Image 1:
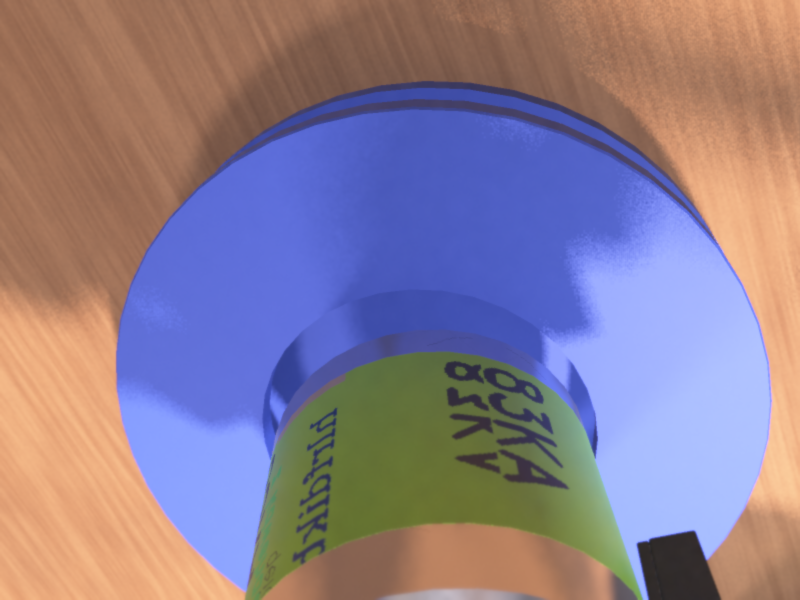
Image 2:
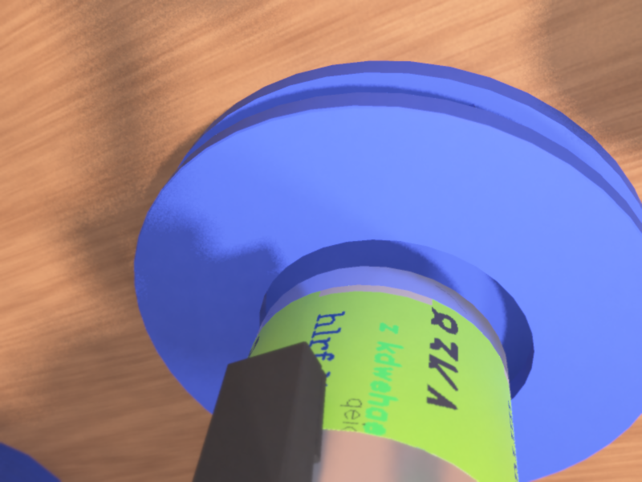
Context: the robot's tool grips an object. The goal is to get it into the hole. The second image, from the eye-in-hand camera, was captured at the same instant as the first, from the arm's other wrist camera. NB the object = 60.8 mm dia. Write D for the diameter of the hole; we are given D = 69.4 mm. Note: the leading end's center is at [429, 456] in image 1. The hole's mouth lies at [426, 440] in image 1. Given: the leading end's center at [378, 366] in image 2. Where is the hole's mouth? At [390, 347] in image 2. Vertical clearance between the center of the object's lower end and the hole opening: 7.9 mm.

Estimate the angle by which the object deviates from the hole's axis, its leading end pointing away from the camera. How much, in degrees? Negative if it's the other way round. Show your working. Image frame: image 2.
If it were straight, the object would be seen about 50° from end-on
It's seen about 42° from end-on
Its rear end leans 50 - 42 = 8° nearer to the camera, so its leading end points further from the camera
=> 8

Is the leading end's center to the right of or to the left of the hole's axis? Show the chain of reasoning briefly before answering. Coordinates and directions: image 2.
Leading end at [378, 366], hole at [390, 347]
Gap along the axis ≈ 7.9 mm
Pushed straight in, it lands at [382, 342]
Its miss has a component of 8.8 px to the left
Scale that way ≈ 3.97 px/mm
Offset = 8.8 / 3.97 = 2.2 mm
=> left

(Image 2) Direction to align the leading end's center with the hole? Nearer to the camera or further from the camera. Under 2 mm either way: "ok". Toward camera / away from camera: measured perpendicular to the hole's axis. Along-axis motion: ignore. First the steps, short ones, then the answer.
Image 2: leading end at [378, 366], hole at [390, 347]
Image 1: leading end at [429, 456], hole at [426, 440]
Let g be the gap along the axis, d the offset away from image 2's camera, and s the offset to the right in image 2
s ≈ -2.2 mm
In image 2 it looks 5.1 mm out along the axis: 0.74 g + 0.67 d + 0.01 s = 5.1
In image 1 it looks 1.1 mm across the axis (right is positive): -1.0 d - 0.03 s = 1.1
Solving: g = 7.9 mm, d = -1.0 mm
=> ok

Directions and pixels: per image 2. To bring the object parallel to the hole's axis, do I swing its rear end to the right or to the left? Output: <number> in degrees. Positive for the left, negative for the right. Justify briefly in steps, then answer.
Leading end at [378, 366]
30 mm back along its center line: [363, 464]
If it were straight, that would be at [358, 475]
The difference has a component of 3.1 px to the right
At about 4.85 px/mm, that's 3.1 / 4.85 = 0.6 mm
Its rear end leans asin(0.6 / 30) = 1° that way, so its leading end points to the left
=> 1

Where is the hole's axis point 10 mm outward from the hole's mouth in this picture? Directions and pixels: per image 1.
[421, 470]

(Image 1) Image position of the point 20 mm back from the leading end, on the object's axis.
[434, 530]

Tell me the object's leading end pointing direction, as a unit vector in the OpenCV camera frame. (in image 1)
[-0.02, -0.48, 0.88]

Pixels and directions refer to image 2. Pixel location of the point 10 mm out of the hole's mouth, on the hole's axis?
[385, 377]

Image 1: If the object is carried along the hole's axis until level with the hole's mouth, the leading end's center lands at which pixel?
[432, 432]
